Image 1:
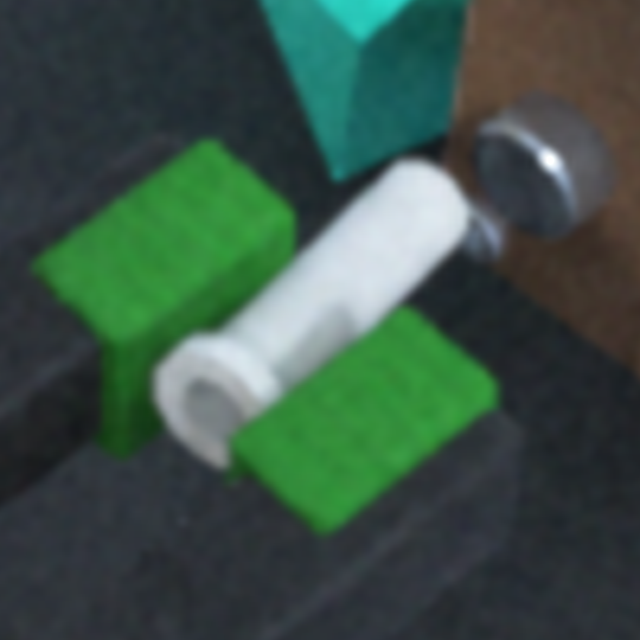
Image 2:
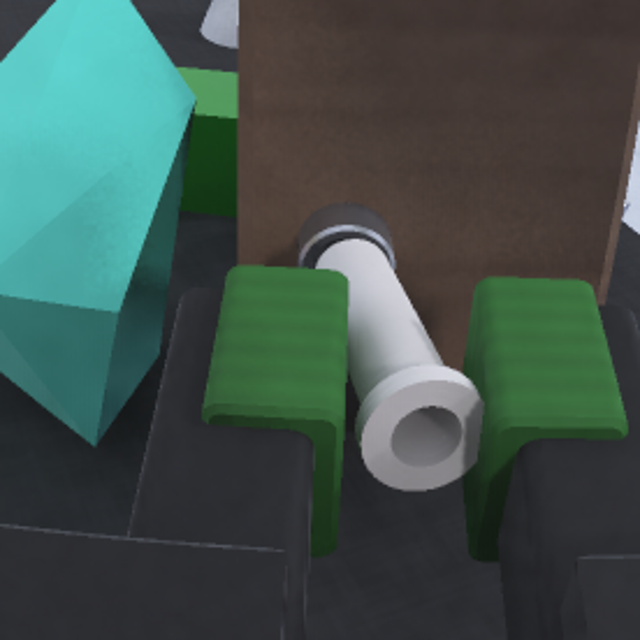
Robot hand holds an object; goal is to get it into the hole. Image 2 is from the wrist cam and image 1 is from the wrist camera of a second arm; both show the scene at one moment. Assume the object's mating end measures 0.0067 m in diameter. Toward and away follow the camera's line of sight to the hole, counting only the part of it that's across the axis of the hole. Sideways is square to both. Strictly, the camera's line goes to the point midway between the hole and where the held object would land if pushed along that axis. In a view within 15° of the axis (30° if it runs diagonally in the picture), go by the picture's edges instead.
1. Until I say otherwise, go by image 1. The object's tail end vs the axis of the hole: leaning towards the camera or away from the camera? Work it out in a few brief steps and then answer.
If it were straight, the object would be seen about 58° from end-on
It's seen about 47° from end-on
Its tail end leans 58 - 47 = 11° towards the camera, so its tip points away from the camera
Answer: towards
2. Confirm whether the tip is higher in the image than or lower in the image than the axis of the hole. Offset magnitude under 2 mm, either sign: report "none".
higher
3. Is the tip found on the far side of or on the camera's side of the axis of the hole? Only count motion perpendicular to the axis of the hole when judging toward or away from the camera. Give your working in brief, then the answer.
Image 1: tip at [425, 204], hole at [519, 184]
Image 2: tip at [351, 273], hole at [346, 269]
Let g be the gap along the axis, d the offset away from image 1's camera, and s the offset downward in image 1
s ≈ -3.1 mm
In image 1 it looks 5.8 mm out along the axis: 0.83 g + 0.55 d = 5.8
In image 2 it looks 0.4 mm across the axis (right is positive): -0.53 d + 0.85 s = 0.4
Solving: g = 10.8 mm, d = -5.7 mm
Answer: camera's side
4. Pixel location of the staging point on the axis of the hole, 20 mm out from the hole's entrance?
[331, 339]
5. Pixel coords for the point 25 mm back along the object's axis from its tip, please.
[221, 403]
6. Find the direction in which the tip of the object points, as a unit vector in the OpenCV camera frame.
[0.60, -0.50, 0.62]
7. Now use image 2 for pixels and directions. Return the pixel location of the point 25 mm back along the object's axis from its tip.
[423, 429]
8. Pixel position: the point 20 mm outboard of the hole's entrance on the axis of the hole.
[357, 398]
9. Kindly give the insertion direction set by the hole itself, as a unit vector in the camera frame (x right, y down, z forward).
[-0.05, -0.45, 0.89]
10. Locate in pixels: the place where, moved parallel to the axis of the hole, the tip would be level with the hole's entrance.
[346, 212]
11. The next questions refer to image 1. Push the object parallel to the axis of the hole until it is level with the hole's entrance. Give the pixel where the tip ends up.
[526, 122]
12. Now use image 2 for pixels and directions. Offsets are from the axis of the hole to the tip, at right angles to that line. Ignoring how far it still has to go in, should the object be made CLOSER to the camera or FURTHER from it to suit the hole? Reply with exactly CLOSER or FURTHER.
FURTHER
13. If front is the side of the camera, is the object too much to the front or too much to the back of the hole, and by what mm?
Too much to the front, 6.5 mm.
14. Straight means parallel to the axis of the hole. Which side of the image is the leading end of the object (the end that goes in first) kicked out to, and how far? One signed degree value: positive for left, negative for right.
9°
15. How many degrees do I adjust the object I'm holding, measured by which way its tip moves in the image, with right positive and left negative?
9°
